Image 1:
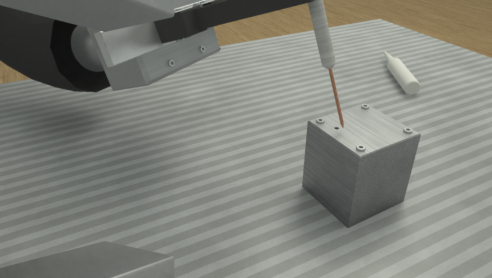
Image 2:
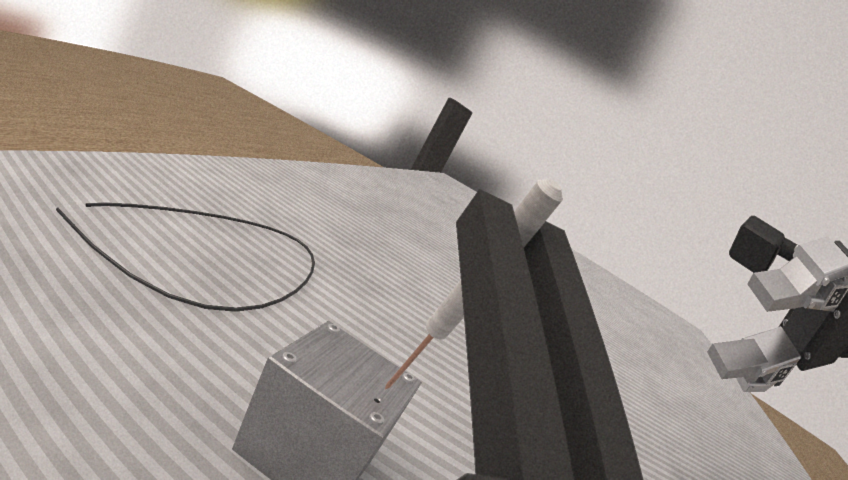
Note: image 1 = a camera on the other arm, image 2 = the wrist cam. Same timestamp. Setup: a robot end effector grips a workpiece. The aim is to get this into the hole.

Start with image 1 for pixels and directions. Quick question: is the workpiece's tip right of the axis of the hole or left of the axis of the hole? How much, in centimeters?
right, 0.4 cm
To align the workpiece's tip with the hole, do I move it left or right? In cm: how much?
left, 0.4 cm
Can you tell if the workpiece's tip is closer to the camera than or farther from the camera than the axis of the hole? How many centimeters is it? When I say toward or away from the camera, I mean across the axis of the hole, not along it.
closer, 0.4 cm
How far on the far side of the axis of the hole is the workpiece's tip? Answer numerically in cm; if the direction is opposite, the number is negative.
-0.4
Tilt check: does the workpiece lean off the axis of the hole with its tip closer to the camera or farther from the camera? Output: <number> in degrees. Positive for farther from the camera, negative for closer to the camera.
-7
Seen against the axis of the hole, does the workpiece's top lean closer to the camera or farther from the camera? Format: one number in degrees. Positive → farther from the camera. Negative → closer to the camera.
7
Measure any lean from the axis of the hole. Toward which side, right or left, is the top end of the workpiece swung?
left
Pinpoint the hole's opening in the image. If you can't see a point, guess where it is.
x=336, y=128
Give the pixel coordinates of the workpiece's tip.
x=343, y=128
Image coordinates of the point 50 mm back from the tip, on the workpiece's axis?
x=325, y=46
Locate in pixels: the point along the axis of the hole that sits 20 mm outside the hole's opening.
x=340, y=98
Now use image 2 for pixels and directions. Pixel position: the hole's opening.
x=377, y=400
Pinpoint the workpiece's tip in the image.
x=385, y=389
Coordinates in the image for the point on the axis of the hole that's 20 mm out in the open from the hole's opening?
x=401, y=359
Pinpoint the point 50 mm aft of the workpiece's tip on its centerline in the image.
x=453, y=309
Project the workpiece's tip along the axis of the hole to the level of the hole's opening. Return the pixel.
x=382, y=394
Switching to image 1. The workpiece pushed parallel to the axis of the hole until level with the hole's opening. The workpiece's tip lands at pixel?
x=342, y=131
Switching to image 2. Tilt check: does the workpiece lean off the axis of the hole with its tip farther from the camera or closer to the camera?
farther
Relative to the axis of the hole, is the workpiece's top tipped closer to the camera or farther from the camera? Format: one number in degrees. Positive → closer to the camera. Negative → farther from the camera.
19
